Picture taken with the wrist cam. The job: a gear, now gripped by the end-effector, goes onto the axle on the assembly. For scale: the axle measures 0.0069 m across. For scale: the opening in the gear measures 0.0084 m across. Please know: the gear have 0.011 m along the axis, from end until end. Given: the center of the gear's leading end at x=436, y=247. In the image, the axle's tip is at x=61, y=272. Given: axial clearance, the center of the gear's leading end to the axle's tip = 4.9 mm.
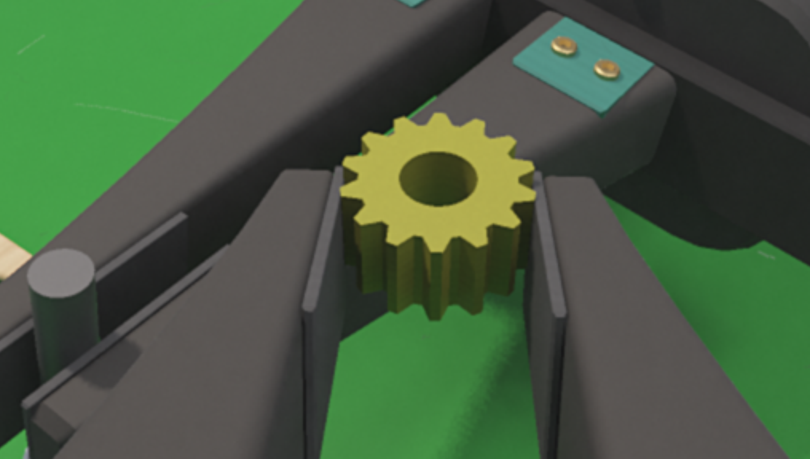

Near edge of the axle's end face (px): x=55, y=297
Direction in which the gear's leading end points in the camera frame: [-0.04, 0.76, 0.65]
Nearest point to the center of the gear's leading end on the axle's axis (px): x=58, y=242
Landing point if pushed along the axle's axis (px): x=430, y=275

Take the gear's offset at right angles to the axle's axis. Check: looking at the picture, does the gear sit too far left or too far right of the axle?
Too far right

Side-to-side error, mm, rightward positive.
40.4 mm

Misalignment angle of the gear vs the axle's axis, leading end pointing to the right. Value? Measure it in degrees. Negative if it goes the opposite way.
+7

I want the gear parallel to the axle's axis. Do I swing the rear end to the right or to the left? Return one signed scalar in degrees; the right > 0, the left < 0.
+7

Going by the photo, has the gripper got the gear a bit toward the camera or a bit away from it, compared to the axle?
A bit away from the camera, 1.3 mm.

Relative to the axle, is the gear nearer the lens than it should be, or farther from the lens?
Farther
